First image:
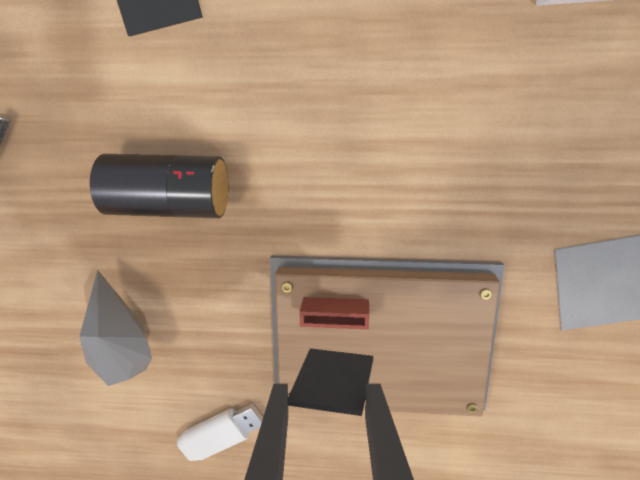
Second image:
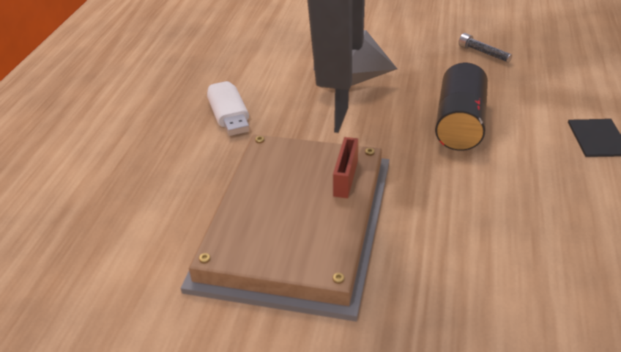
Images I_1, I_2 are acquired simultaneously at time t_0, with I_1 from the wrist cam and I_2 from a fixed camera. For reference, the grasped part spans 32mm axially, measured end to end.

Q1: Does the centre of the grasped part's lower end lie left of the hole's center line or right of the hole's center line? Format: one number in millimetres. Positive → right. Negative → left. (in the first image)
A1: 4.2

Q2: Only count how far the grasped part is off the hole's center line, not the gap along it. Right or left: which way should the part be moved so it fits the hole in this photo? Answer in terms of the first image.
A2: left

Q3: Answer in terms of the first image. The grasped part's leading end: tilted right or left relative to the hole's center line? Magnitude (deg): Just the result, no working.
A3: right, 7°

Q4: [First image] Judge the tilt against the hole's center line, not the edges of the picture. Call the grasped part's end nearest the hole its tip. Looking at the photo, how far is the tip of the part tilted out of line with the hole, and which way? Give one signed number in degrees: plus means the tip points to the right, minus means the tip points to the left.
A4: 7°

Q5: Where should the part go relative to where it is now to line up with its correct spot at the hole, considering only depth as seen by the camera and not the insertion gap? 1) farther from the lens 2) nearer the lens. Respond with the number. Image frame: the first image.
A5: 2
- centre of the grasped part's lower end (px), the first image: (341, 354)
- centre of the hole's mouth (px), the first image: (334, 320)
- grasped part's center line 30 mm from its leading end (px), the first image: (324, 404)
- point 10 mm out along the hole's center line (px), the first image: (332, 332)
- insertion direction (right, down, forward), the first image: [0.09, -0.32, 0.94]
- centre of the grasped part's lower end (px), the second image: (341, 120)
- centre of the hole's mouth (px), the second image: (346, 155)
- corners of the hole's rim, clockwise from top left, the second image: (346, 139), (354, 139), (345, 173), (336, 172)
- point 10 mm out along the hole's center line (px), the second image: (346, 138)
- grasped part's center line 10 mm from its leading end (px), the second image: (342, 100)
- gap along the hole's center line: 23.1 mm
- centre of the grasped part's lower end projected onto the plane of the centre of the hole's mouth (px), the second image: (341, 160)
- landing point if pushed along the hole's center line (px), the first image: (343, 323)

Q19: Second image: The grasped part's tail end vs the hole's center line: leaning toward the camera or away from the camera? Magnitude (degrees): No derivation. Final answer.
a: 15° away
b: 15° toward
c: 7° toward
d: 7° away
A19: d
